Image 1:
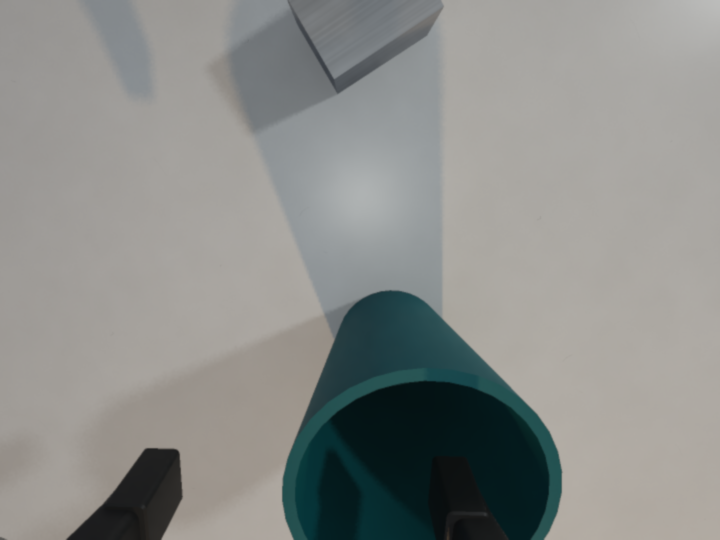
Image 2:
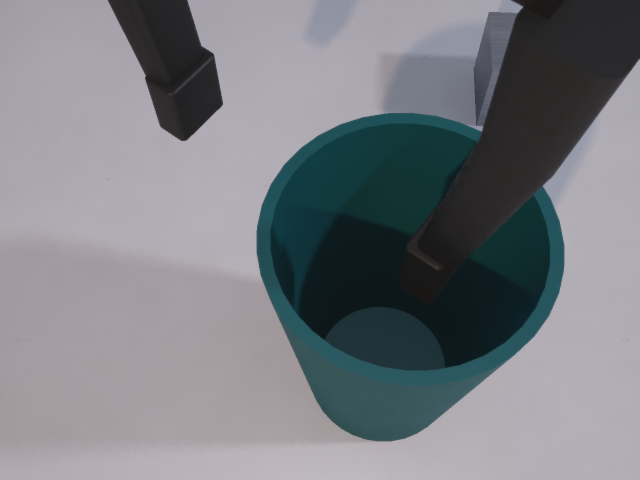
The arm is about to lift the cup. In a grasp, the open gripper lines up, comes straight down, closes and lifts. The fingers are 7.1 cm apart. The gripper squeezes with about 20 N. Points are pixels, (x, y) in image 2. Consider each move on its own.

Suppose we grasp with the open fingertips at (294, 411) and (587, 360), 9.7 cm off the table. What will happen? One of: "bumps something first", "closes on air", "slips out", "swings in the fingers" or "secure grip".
slips out

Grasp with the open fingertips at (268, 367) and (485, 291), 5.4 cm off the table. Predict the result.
A finger hits the cup on the way in.

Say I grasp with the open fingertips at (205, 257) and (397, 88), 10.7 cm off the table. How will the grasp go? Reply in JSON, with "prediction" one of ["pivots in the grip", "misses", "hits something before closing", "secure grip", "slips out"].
{"prediction": "misses"}

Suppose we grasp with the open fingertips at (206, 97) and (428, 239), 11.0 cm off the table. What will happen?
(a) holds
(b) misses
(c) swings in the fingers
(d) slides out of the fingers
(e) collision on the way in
b

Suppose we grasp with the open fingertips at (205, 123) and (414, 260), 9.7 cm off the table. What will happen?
It's held firmly, and lifts cleanly.

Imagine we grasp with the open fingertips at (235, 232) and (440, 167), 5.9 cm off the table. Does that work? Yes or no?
No

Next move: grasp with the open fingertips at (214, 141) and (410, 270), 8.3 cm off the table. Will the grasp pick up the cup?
Yes.
